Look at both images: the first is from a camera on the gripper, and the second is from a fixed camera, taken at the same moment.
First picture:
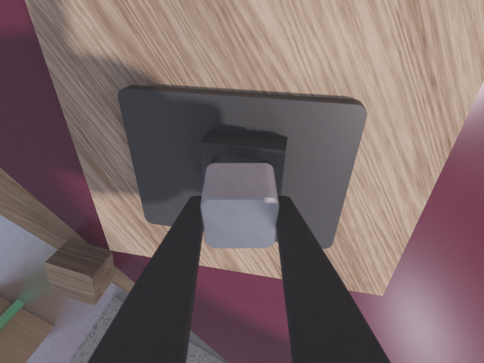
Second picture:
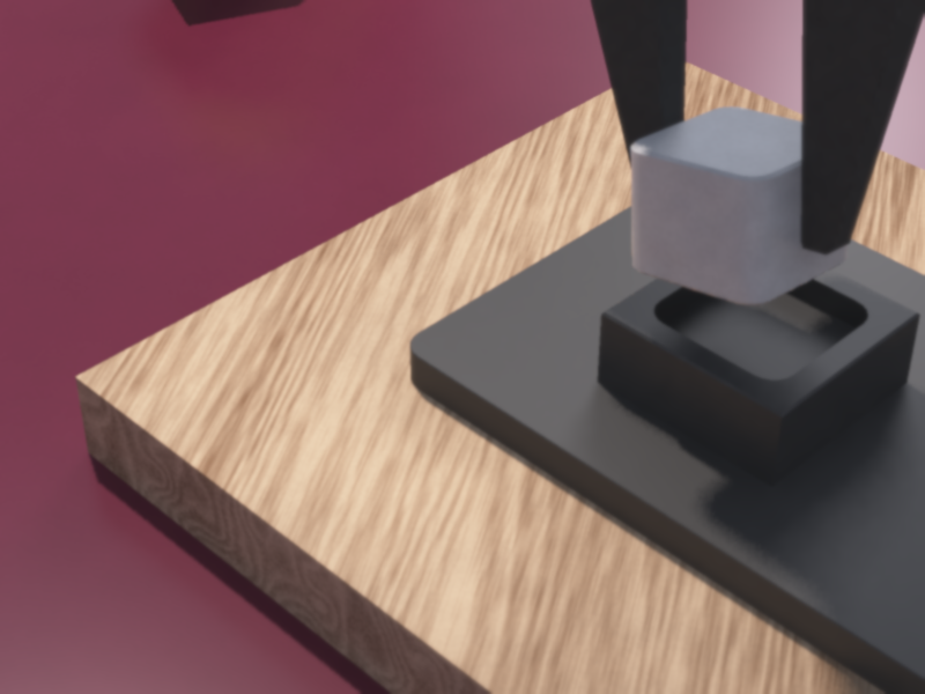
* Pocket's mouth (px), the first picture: [240, 183]
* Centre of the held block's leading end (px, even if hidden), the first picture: [240, 188]
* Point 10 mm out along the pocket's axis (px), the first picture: [236, 196]
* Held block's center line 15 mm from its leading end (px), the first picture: [239, 214]
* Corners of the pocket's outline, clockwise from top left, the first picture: [210, 153], [273, 160], [268, 211], [212, 204]
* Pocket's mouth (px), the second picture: [760, 312]
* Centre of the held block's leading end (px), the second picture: [739, 263]
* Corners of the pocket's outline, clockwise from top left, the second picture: [642, 312], [746, 244], [879, 312], [776, 387]
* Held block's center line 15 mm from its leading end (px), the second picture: [740, 174]
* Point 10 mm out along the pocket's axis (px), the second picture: [767, 262]
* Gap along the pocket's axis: 11.3 mm
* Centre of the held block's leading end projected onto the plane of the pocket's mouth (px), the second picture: [732, 320]
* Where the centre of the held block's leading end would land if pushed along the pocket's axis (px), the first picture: [245, 174]
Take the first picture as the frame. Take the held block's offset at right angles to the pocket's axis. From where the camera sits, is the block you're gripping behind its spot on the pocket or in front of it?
In front
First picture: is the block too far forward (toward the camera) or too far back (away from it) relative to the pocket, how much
too far forward, 5.3 mm
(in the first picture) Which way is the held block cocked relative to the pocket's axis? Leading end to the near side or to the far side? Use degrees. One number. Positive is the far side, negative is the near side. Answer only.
-4
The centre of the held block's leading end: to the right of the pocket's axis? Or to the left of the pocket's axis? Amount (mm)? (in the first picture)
0.4 mm right
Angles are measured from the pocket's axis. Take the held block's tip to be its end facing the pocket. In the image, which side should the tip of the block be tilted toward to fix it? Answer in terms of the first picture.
Right
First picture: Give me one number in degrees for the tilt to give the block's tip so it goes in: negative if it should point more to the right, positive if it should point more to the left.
-13°
